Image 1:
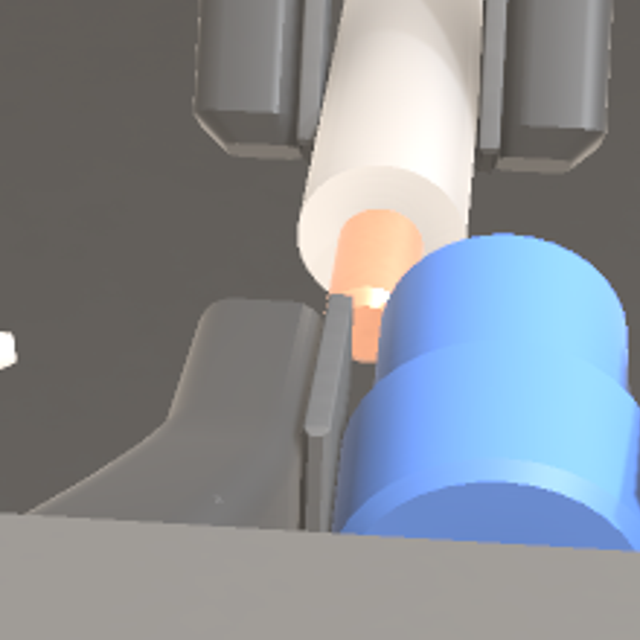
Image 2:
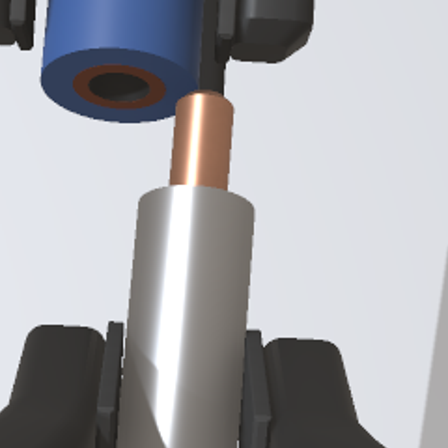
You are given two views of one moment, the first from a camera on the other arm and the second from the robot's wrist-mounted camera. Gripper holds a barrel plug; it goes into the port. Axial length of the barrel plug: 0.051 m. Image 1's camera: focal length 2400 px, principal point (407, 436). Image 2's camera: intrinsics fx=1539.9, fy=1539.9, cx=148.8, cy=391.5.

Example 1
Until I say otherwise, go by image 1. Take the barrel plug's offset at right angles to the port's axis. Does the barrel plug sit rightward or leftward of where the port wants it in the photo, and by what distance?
Leftward, 8 mm

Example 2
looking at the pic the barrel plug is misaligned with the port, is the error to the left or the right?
to the left

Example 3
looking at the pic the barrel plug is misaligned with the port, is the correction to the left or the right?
to the right

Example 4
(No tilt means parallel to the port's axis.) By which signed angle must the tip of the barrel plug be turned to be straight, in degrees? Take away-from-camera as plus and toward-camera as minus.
+2°

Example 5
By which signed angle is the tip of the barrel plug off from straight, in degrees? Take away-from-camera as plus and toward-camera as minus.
-2°

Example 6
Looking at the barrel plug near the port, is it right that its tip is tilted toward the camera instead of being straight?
Yes
